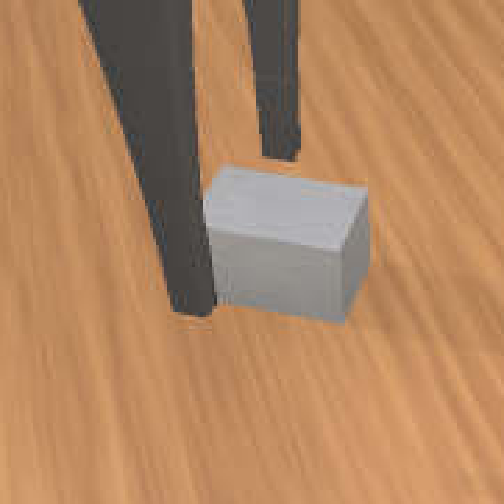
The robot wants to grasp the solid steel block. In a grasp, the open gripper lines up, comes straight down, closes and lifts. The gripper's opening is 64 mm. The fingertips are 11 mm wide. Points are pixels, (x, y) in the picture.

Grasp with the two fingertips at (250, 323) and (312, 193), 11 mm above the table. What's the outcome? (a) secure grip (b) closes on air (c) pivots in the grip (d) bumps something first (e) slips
a
